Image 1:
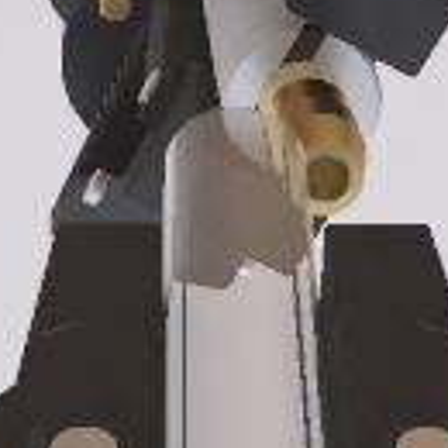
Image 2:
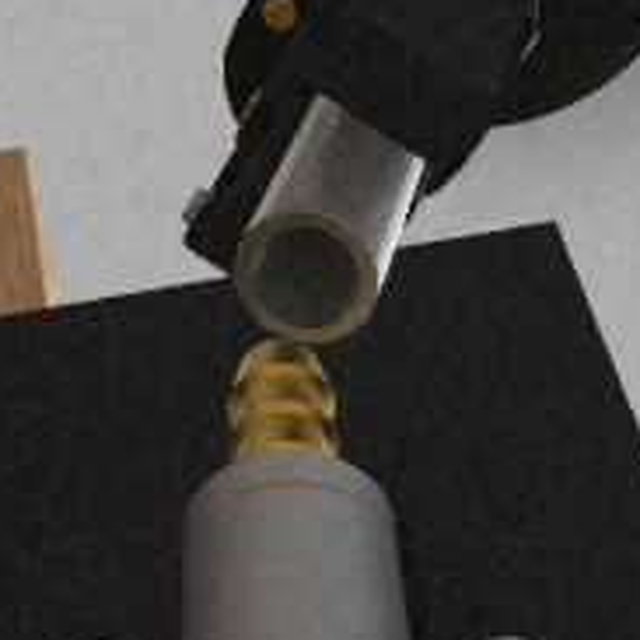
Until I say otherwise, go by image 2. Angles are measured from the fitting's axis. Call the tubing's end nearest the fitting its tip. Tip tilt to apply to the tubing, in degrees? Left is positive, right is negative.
-13°

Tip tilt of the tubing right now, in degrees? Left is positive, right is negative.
+13°

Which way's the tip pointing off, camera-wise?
Toward the camera.

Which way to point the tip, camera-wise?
Away from the camera.

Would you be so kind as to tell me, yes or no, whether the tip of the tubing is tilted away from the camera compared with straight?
No

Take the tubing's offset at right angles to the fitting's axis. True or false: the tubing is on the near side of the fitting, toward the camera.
True

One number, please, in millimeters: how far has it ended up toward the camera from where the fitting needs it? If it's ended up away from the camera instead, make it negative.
+9 mm

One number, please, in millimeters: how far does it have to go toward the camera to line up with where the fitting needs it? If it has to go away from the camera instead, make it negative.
-9 mm

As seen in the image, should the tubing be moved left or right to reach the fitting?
Left

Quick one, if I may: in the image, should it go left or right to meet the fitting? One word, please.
left
